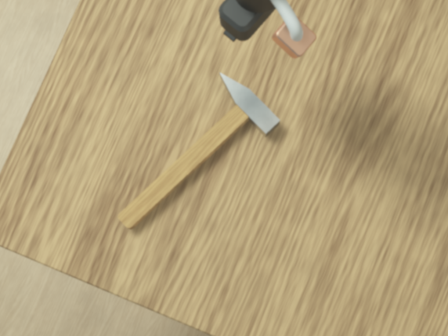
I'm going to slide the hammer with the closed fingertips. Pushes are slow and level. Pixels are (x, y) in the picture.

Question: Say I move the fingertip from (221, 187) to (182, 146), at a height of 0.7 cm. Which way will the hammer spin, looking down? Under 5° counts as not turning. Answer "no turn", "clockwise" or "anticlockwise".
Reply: clockwise
